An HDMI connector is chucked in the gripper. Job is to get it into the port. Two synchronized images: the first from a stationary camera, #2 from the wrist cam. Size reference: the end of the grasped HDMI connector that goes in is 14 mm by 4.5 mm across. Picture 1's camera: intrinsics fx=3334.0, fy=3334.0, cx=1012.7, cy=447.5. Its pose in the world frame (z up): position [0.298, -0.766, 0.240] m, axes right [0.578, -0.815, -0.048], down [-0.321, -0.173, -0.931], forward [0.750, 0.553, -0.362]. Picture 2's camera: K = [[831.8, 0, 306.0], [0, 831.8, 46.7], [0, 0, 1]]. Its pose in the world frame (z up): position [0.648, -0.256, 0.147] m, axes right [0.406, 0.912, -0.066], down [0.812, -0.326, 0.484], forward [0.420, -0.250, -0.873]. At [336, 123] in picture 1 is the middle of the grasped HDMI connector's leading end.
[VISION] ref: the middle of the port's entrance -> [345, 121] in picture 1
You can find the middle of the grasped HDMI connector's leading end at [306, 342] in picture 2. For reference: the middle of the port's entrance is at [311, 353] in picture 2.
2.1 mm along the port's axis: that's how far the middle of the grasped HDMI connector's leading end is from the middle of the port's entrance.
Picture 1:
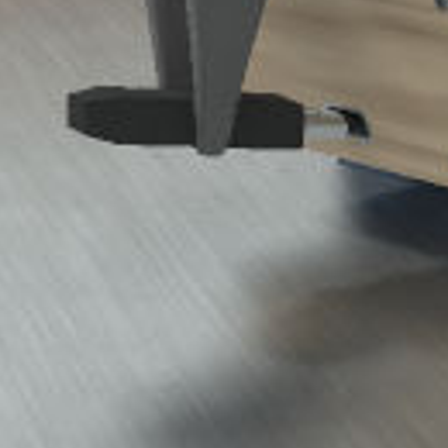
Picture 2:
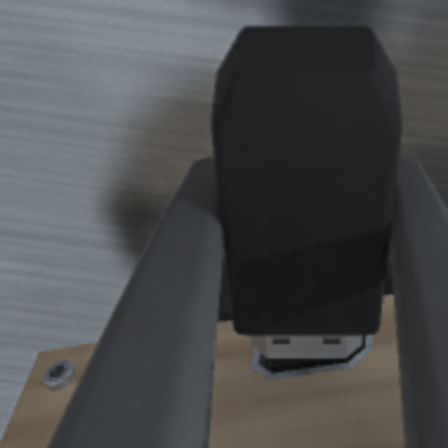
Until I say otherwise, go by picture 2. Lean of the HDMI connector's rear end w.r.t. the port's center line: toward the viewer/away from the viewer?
toward
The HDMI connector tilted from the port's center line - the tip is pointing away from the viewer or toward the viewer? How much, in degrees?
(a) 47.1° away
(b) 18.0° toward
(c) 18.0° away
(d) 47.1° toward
c
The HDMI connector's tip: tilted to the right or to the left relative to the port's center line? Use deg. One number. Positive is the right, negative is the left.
-11.1
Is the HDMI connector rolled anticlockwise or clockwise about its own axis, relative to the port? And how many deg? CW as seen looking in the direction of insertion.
2.0° anticlockwise
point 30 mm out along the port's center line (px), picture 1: [214, 158]
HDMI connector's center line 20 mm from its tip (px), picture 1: [234, 119]
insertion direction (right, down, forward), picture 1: [0.68, -0.30, 0.67]
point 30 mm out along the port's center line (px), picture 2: [236, 170]
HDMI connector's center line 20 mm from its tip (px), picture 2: [306, 249]
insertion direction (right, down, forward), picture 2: [0.28, 0.85, 0.45]
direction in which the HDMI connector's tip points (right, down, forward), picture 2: [0.00, 0.75, 0.66]
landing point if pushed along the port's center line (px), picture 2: [311, 353]
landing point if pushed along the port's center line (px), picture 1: [345, 121]
